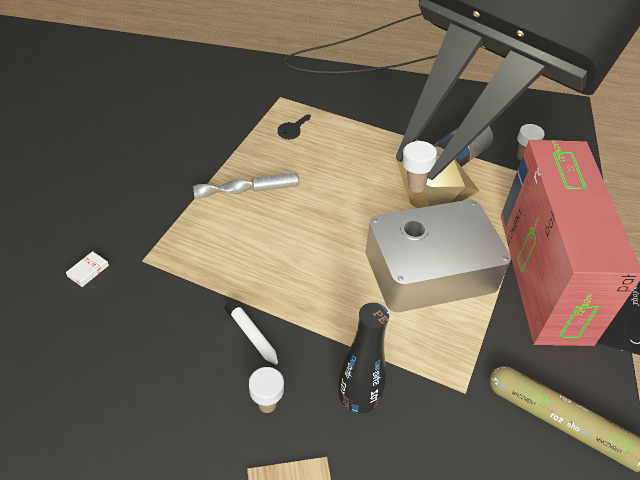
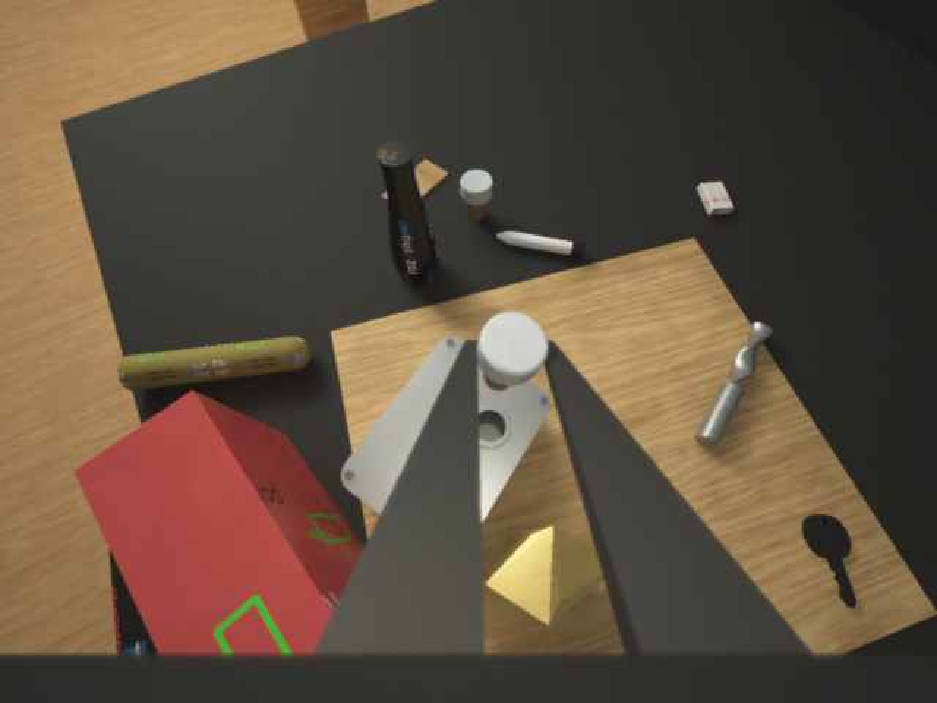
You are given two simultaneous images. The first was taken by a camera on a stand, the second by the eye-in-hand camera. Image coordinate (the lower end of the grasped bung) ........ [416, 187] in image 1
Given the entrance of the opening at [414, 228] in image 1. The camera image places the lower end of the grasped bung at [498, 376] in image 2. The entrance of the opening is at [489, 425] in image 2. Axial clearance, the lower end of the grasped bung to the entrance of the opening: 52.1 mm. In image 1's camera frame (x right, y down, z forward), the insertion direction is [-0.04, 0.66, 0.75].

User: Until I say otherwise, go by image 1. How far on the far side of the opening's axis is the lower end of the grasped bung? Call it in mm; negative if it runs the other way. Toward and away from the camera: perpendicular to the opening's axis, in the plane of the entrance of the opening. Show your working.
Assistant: Image 1: bottom at [416, 187], opening at [414, 228]
Image 2: bottom at [498, 376], opening at [489, 425]
Let g be the gap along the axis, d the offset away from image 1's camera, and s the offset to the right in image 1
s ≈ -5.0 mm
In image 1 it looks 30.3 mm out along the axis: 0.69 g + 0.73 d + 0.01 s = 30.3
In image 2 it looks 20.2 mm out along the axis: 0.22 g - 0.75 d - 0.63 s = 20.2
Solving: g = 51.9 mm, d = -7.5 mm
Answer: -7.5
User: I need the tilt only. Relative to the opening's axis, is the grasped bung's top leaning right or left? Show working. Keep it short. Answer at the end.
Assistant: Bottom at [416, 187]
30 mm back along its center line: [419, 154]
If it were straight, that would be at [423, 156]
The difference has a component of 4.3 px left
At about 1.45 px/mm, that's 4.3 / 1.45 = 3.0 mm
Its top leans asin(3.0 / 30) = 6° that way, so its bottom points right
Answer: Left
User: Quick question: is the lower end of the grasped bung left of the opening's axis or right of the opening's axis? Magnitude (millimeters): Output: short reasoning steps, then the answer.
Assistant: Bottom at [416, 187], opening at [414, 228]
Gap along the axis ≈ 52.1 mm
Pushed straight in, it lands at [406, 234]
Its miss has a component of 6.3 px left
Scale that way ≈ 1.27 px/mm
Offset = 6.3 / 1.27 = 5.0 mm
Answer: Left, 5.0 mm
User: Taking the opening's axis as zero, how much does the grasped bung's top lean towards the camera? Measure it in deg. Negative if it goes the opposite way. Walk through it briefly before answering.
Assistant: If it were straight, the grasped bung would be seen about 47° from end-on
It's seen about 49° from end-on
Its top leans 49 - 47 = 2° away from the camera, so its bottom points towards the camera
Answer: -2
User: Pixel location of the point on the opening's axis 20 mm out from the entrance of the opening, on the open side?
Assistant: [418, 211]
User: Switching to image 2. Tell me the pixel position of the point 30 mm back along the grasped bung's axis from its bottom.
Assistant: [513, 345]
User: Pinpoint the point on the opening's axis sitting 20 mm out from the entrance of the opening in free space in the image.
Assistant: [491, 416]
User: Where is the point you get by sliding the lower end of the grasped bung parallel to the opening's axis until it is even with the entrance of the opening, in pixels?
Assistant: [491, 409]
